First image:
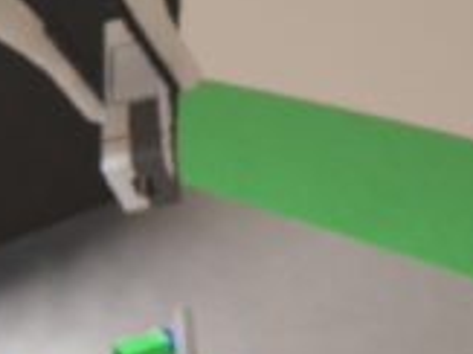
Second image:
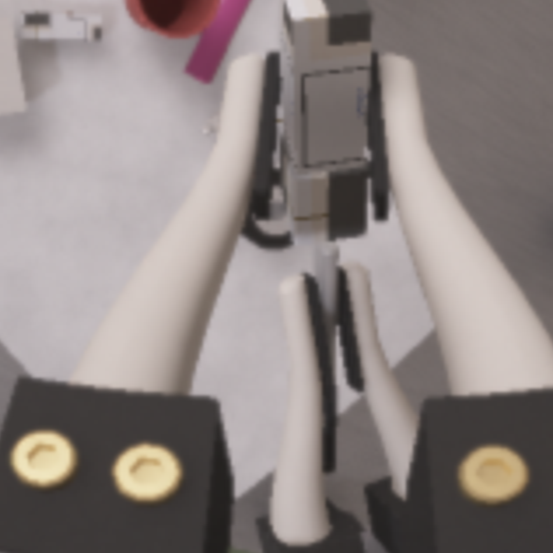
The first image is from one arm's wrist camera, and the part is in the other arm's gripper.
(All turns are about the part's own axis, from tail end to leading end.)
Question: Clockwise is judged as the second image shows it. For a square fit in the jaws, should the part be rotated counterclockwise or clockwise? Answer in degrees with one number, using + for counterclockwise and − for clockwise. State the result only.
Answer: -11
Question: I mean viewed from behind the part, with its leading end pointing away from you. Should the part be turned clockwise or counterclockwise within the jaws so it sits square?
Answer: clockwise
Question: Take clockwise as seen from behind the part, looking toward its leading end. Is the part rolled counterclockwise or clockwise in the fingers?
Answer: counterclockwise
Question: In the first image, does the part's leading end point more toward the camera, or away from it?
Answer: toward
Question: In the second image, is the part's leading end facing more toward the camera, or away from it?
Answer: away
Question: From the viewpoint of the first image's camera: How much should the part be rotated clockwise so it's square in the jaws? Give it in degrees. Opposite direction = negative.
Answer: -11
